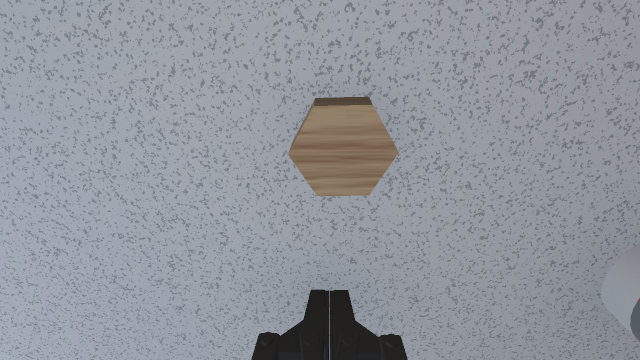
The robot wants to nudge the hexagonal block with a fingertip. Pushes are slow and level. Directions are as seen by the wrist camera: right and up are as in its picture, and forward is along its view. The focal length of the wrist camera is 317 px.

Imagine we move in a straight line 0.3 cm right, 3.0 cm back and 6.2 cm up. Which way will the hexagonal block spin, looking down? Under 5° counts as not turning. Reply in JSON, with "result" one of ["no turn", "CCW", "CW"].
{"result": "no turn"}

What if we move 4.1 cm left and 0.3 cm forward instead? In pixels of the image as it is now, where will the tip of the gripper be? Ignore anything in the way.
(237, 302)
